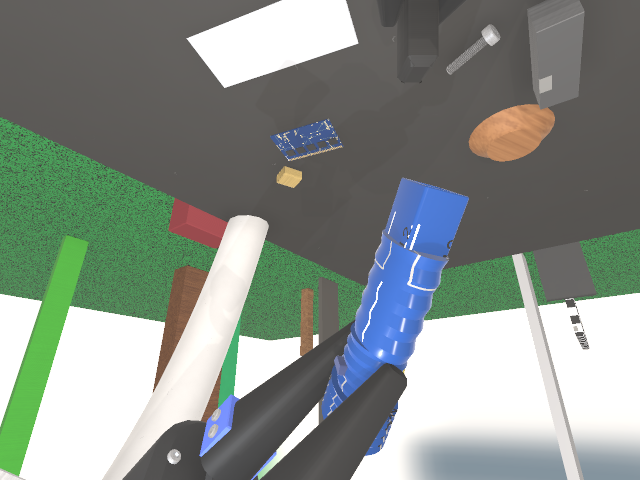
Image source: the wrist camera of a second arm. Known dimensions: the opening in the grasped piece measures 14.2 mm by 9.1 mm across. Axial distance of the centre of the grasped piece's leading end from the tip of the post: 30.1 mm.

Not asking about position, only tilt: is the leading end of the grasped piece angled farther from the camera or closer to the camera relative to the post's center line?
closer

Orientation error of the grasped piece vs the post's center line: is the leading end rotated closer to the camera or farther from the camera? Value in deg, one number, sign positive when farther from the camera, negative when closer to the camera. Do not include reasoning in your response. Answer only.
-9

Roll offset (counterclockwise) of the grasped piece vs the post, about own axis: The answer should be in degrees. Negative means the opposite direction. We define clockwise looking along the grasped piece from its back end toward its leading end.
-10

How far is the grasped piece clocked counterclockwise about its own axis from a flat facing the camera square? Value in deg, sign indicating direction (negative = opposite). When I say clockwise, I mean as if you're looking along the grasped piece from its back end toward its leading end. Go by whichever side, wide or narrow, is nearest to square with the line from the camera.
-27

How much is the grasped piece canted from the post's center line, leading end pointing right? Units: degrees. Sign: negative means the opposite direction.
18

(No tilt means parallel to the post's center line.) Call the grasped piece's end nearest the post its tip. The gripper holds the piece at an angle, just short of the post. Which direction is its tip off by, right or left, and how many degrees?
Right, 18 degrees
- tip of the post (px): [416, 75]
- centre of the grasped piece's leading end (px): [433, 186]
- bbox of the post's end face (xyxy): [401, 65, 433, 83]
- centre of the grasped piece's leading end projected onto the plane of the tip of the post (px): [433, 75]
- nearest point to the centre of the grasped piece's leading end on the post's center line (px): [416, 186]
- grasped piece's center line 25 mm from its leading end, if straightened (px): [433, 278]
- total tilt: 21 degrees
